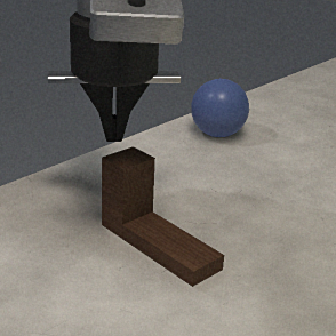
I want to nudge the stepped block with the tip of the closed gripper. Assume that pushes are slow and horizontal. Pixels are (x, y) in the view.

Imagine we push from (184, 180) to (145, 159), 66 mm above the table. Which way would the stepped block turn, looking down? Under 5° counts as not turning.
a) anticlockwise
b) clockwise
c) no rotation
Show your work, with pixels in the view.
In the view, it goes mostly left.
The center of mass is at (144, 213). Projected to the push's height, it's at (145, 172).
The push's line passes above the center of mass.
Pushing left, above the center of mass, turns it counterclockwise.
Answer: a
